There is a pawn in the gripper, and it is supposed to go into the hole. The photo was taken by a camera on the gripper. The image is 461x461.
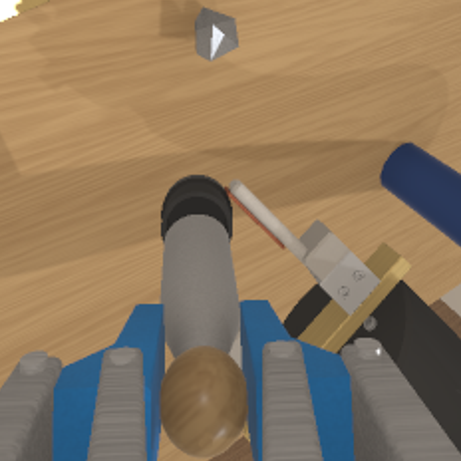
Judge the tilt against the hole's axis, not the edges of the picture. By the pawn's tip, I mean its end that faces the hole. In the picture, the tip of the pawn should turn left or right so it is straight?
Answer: right
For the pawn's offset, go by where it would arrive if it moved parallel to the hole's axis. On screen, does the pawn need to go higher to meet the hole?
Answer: Yes
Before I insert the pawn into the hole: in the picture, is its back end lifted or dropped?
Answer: Dropped
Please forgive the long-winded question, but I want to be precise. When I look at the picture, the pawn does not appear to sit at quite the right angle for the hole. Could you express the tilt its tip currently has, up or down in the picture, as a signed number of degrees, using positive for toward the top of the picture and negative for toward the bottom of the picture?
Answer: +18°
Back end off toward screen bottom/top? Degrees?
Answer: Toward screen bottom, 18°
